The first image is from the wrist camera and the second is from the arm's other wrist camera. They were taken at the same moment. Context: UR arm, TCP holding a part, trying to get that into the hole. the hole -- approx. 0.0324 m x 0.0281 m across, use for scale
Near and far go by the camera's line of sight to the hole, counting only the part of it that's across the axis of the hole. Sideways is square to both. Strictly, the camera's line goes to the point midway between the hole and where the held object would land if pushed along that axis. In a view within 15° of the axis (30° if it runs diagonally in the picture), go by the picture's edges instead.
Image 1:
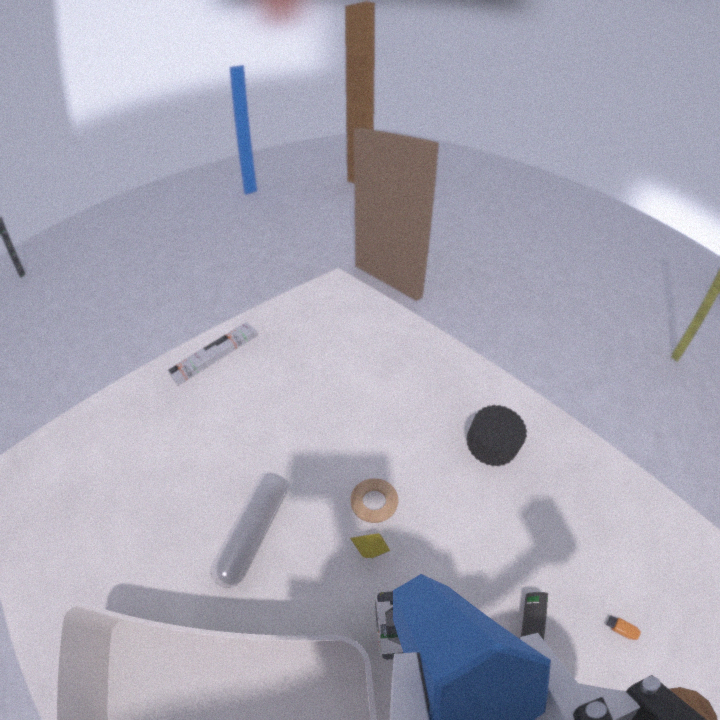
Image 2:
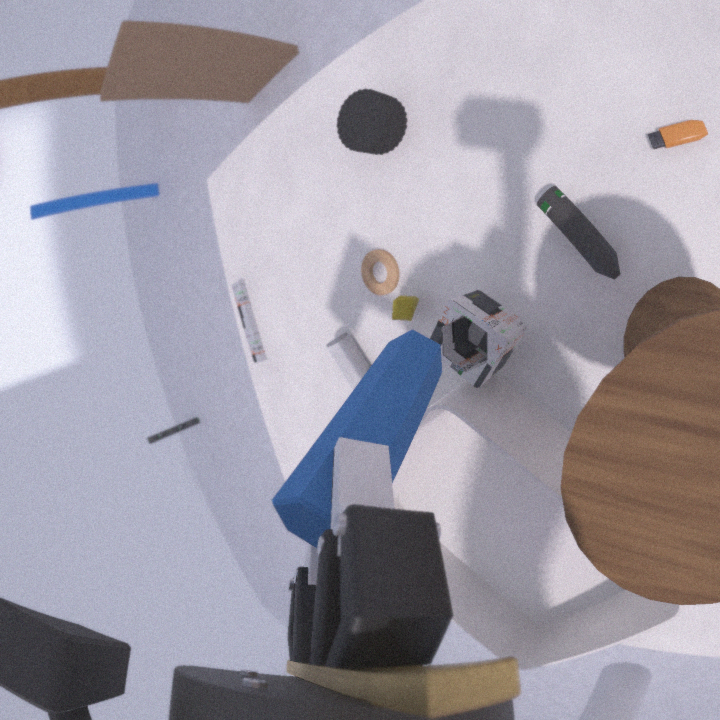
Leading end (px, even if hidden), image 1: (420, 602)
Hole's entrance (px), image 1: (412, 622)
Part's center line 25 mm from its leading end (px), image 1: (430, 617)
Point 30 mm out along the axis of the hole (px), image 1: (421, 619)
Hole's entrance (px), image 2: (464, 344)
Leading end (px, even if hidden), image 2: (416, 355)
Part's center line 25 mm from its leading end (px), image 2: (399, 385)
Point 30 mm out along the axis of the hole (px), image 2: (434, 361)
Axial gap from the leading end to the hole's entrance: 35.5 mm
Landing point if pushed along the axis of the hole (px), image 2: (453, 336)
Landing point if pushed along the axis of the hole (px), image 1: (410, 609)

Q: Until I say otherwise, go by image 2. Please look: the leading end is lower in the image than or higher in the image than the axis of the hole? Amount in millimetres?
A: 6.7 mm higher

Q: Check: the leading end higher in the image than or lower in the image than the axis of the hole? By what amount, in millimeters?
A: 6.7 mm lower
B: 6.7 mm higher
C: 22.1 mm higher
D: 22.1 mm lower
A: B

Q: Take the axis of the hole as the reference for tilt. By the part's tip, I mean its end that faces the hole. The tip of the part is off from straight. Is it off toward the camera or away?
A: away

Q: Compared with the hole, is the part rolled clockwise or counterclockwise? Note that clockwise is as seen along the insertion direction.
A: Clockwise

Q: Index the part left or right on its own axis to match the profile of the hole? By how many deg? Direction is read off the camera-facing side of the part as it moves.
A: 4° left

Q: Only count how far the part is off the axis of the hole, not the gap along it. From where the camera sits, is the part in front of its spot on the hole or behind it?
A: behind

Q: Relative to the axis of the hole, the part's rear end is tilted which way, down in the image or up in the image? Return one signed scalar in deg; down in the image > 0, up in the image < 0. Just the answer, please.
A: 19

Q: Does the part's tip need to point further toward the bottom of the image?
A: Yes
